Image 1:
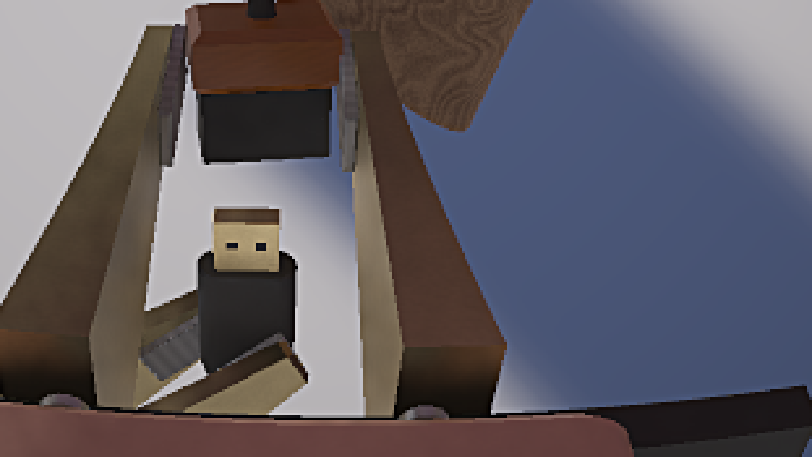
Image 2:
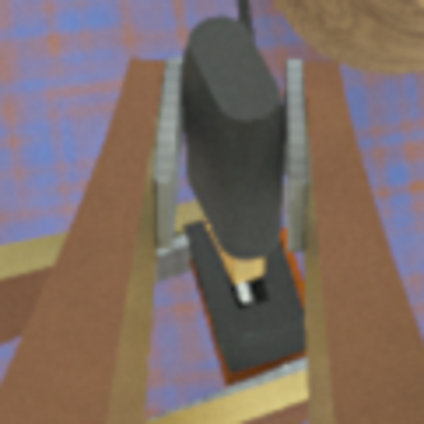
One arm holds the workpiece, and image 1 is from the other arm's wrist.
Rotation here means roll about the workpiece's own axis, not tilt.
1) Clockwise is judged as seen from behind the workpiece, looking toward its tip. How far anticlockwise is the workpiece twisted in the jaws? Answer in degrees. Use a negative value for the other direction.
24
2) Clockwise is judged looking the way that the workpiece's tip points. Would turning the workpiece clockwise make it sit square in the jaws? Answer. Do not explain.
yes
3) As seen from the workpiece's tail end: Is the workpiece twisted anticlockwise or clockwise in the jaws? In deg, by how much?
anticlockwise, 24°
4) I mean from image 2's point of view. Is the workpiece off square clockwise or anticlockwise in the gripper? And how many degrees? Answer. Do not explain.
anticlockwise, 24°
